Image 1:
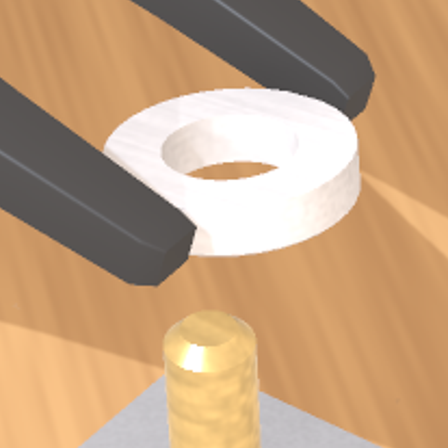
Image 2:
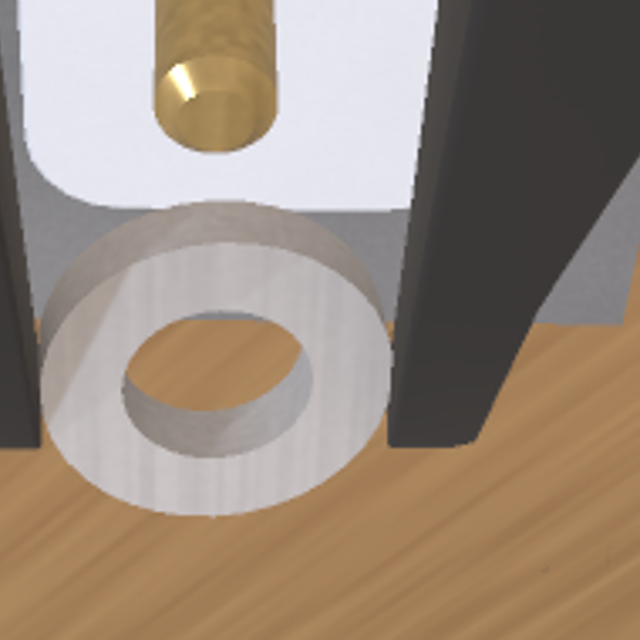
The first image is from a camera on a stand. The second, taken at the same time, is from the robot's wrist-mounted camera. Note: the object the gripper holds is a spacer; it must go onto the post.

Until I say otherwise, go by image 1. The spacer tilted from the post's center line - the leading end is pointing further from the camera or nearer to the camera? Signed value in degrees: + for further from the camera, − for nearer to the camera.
-7.6

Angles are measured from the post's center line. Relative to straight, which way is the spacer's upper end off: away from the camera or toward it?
Its upper end is off away from the camera.

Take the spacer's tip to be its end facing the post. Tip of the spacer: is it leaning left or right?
Right.

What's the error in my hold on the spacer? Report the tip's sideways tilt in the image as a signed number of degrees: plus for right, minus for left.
1.5°

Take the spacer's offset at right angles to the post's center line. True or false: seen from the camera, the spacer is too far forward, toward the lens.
True

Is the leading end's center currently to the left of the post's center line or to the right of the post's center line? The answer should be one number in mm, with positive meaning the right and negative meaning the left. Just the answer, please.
3

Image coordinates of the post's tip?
[208, 328]

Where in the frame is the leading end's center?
[233, 194]

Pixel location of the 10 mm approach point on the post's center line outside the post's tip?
[203, 230]

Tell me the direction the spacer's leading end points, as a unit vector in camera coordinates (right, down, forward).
[0.07, 0.91, 0.41]

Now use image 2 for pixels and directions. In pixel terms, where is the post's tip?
[215, 121]

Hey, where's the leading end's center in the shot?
[210, 339]

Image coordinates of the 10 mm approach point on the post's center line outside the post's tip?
[216, 232]

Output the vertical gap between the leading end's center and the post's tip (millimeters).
15

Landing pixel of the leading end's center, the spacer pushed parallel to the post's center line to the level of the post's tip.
[209, 166]

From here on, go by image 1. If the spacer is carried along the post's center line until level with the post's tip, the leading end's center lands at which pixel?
[241, 346]
